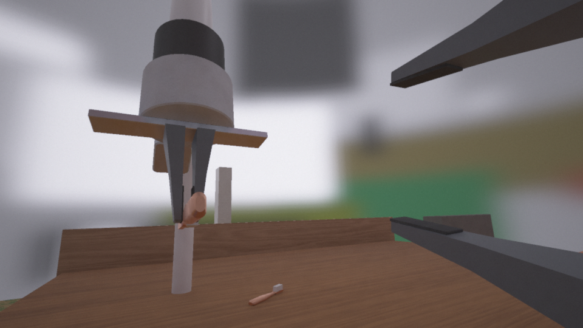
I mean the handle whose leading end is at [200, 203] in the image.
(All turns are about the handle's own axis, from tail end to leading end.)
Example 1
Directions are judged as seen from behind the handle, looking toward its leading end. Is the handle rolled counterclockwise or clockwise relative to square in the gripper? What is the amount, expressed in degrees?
0°
